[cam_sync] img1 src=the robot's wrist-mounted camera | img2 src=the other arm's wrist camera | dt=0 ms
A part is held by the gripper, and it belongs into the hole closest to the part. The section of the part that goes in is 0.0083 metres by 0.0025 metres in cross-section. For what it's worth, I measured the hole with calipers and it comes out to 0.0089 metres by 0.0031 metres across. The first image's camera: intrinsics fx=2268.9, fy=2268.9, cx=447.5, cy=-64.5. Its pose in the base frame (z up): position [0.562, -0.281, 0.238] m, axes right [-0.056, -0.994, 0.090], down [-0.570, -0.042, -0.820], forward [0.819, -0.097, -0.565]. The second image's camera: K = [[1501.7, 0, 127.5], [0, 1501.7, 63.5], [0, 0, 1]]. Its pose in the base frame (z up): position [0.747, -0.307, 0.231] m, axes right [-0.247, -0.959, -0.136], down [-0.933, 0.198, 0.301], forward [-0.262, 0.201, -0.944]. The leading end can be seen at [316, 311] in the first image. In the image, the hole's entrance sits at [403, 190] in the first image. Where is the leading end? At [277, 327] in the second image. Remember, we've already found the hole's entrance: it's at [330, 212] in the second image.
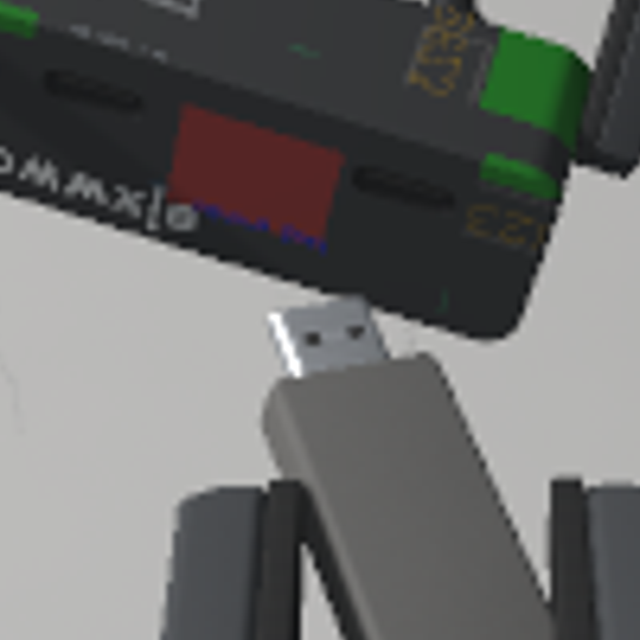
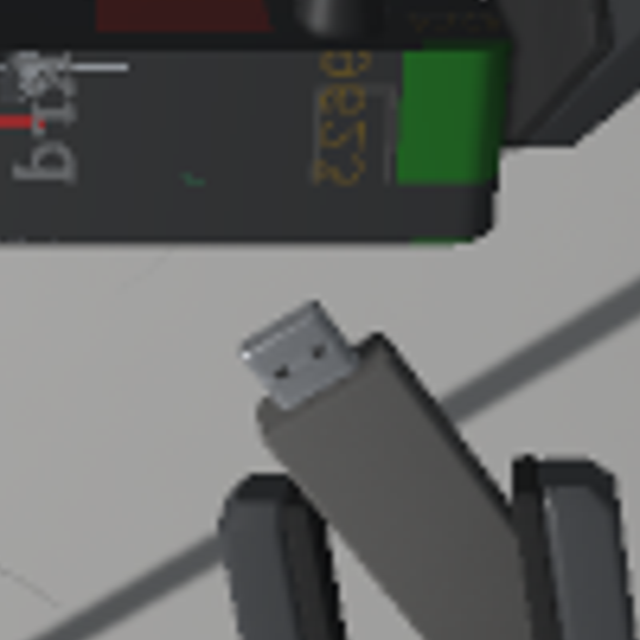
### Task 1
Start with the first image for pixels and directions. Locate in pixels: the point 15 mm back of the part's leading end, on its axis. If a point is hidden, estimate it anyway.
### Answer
[384, 473]
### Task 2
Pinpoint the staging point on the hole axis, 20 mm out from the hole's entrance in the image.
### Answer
[343, 373]
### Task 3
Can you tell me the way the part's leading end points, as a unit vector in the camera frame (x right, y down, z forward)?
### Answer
[-0.37, -0.68, 0.63]
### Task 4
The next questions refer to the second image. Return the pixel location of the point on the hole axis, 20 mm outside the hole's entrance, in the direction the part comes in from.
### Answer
[319, 425]
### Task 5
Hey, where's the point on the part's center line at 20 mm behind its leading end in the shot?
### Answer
[397, 482]
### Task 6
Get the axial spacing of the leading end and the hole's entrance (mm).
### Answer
12.3 mm
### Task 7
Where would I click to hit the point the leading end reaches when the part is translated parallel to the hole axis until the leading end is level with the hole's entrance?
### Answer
[282, 196]
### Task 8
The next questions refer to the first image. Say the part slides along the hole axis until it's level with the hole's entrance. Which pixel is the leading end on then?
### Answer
[354, 203]
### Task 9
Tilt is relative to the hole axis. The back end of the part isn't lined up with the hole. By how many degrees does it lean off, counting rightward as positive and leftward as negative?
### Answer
+35°
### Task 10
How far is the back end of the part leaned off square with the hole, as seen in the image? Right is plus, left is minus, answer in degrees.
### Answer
35°
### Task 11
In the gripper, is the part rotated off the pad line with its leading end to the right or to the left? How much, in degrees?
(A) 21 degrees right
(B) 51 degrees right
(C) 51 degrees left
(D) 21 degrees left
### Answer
D
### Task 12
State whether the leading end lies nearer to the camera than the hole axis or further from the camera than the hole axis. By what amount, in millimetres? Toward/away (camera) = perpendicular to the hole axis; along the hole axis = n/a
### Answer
Further, 3.2 mm
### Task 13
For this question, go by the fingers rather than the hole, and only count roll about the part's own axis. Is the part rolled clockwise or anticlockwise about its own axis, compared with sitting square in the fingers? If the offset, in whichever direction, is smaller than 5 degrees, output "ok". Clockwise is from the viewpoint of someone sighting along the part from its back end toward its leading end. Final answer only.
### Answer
Clockwise
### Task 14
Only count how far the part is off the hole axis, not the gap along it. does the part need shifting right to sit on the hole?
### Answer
yes
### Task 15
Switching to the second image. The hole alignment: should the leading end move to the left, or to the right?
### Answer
Right
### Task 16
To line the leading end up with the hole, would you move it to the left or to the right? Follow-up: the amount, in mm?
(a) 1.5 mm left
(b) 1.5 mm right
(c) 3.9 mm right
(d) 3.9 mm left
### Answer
c
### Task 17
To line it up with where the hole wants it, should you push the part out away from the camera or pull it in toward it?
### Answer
Pull in
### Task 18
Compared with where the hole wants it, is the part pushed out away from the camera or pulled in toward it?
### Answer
Pushed out
